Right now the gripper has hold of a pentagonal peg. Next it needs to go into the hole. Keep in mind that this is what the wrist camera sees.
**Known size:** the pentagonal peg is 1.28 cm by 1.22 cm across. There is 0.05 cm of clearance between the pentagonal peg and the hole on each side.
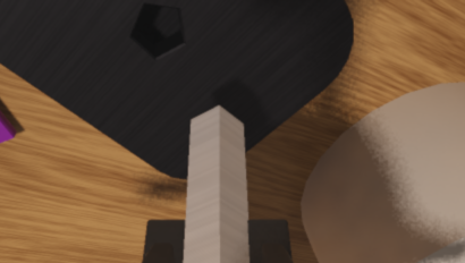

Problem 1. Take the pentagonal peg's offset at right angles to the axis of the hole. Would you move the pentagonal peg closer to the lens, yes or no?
Yes

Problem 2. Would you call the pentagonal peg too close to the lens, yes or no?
No

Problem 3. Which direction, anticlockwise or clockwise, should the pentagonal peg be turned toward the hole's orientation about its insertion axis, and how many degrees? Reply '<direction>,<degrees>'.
anticlockwise,29

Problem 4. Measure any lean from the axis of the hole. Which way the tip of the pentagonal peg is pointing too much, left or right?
It points too much to the right.

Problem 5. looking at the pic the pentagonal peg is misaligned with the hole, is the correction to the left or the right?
to the left

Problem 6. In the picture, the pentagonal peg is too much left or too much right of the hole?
Too much right
